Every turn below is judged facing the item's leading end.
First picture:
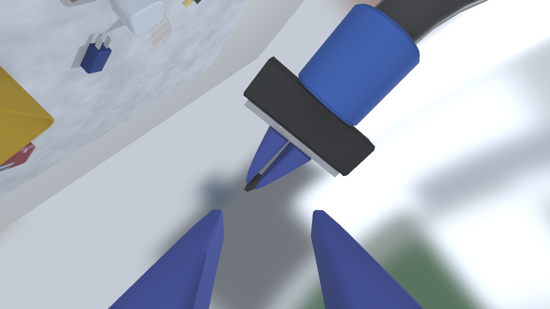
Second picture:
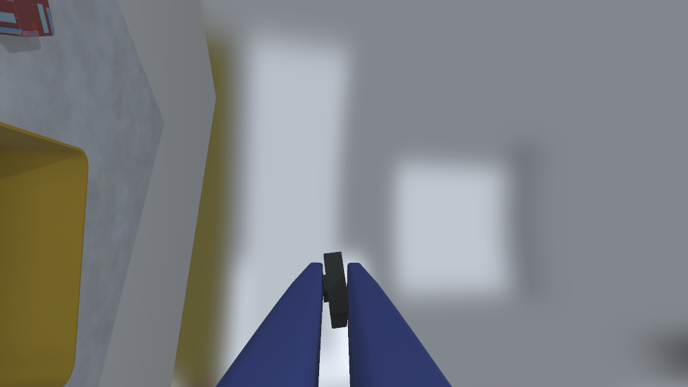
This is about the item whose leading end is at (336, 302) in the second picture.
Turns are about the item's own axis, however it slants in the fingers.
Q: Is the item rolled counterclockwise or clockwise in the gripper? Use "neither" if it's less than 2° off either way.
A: Clockwise
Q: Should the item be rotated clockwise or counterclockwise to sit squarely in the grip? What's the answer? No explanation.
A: Counterclockwise
